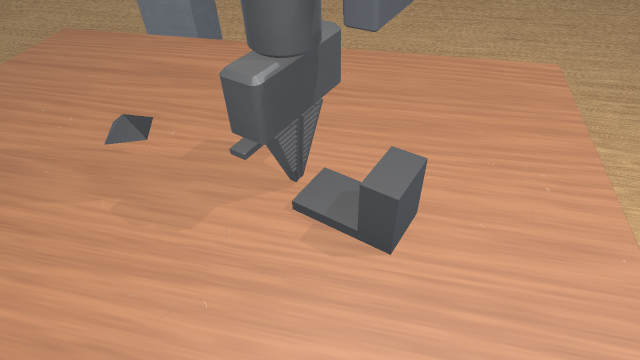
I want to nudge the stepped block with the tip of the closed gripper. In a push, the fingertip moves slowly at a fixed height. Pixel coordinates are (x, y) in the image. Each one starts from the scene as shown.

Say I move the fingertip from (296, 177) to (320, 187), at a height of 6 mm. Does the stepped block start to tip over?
No.

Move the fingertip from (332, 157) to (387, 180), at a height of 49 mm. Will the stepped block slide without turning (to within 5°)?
Yes.

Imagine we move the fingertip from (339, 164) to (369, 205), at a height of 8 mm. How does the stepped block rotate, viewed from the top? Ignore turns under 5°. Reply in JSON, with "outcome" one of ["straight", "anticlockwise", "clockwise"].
{"outcome": "anticlockwise"}

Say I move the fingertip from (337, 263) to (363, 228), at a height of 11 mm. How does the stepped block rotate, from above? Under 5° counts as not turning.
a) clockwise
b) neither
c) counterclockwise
b

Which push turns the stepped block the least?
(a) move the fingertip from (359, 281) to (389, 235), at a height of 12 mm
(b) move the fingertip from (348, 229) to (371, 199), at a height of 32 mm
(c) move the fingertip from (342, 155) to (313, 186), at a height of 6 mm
(b)

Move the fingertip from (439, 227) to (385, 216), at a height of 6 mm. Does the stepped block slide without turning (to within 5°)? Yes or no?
Yes

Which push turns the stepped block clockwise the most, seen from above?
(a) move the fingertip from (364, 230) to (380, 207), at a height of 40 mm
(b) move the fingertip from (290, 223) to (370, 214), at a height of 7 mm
(b)
